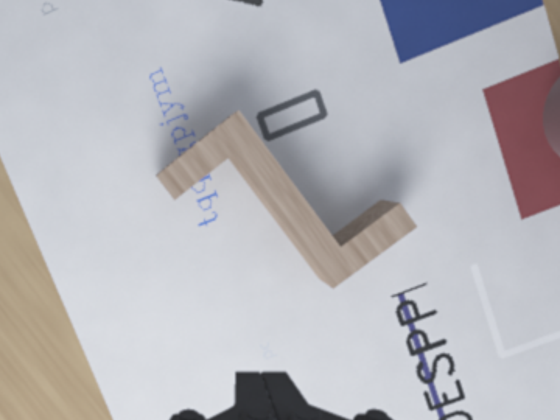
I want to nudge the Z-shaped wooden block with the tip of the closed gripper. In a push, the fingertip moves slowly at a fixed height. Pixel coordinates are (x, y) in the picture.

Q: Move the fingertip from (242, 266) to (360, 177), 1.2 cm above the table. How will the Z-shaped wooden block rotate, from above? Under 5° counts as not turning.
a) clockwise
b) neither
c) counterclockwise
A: c
